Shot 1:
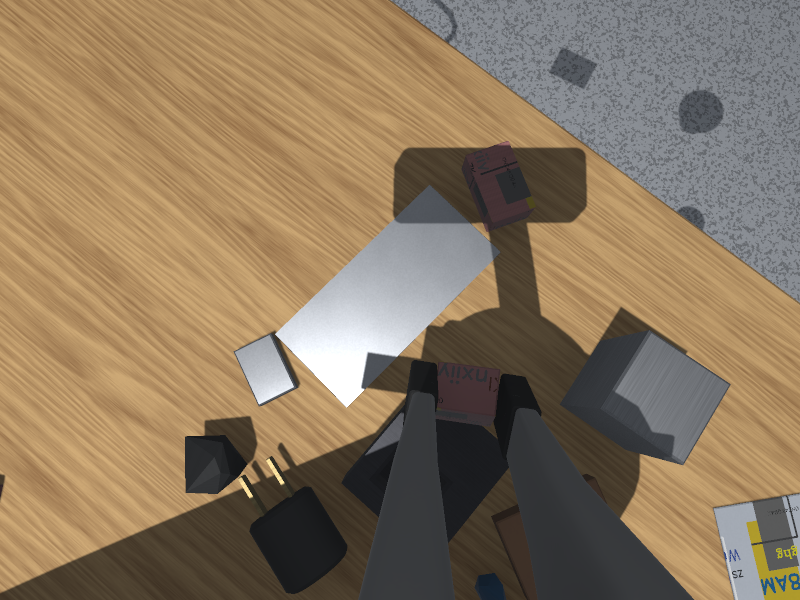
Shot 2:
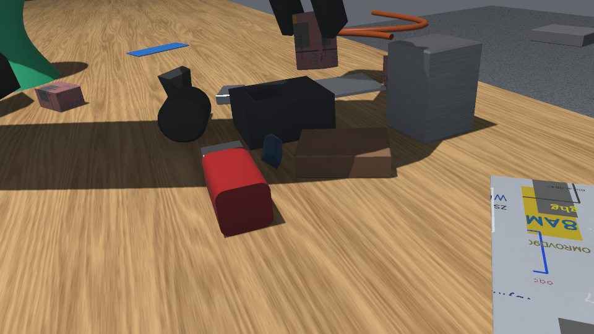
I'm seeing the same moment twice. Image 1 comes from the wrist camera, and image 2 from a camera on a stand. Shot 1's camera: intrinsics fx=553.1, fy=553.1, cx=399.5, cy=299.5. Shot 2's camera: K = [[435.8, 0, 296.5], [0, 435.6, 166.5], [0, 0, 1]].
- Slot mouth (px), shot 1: (411, 481)
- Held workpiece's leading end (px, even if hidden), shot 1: (465, 402)
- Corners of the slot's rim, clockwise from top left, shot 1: (404, 444), (447, 482), (418, 518), (375, 479)
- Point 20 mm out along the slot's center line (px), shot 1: (413, 490)
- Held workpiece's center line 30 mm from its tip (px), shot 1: (466, 389)
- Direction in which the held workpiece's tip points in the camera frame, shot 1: [0.10, 0.32, 0.94]
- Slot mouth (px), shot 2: (264, 92)
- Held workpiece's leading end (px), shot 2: (317, 68)
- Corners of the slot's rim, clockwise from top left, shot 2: (246, 89), (273, 85), (284, 94), (255, 99)
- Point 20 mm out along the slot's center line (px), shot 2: (261, 57)
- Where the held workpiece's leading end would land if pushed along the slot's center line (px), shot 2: (318, 80)
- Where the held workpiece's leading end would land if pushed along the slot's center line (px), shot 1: (462, 401)
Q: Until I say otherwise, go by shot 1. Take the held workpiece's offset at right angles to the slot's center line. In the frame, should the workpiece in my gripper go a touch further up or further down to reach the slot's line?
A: down
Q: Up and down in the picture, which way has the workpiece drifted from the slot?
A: Up
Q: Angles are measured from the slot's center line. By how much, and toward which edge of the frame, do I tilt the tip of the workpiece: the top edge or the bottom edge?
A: 9.6° toward the top edge
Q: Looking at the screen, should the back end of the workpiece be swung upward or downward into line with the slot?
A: downward
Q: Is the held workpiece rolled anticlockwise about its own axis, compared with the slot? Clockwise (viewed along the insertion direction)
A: Yes
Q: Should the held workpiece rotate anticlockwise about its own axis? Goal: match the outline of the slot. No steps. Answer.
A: No
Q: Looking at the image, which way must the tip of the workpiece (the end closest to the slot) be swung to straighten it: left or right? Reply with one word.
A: left
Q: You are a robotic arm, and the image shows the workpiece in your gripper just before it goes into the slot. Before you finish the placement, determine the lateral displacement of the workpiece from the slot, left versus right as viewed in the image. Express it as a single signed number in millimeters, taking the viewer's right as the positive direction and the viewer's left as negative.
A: +20 mm
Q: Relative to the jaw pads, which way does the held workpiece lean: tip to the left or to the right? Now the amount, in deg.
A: Right, 7.7°
